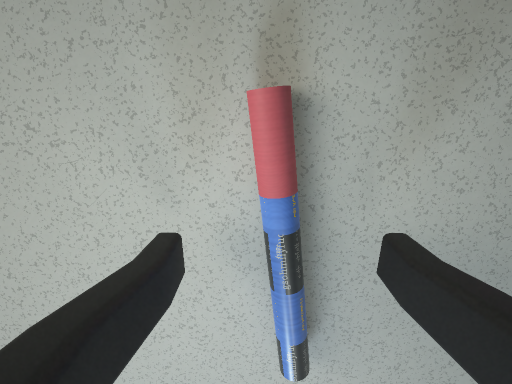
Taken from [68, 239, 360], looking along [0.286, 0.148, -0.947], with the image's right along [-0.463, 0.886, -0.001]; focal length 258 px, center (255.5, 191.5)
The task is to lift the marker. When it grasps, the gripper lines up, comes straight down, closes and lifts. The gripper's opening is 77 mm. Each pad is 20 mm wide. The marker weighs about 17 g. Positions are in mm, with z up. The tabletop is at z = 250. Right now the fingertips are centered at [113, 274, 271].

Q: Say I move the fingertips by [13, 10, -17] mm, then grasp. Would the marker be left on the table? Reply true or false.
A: false

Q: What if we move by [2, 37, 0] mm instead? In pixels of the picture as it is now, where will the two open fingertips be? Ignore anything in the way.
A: [263, 294] and [448, 295]

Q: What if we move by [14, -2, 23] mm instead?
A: [143, 325] and [381, 325]
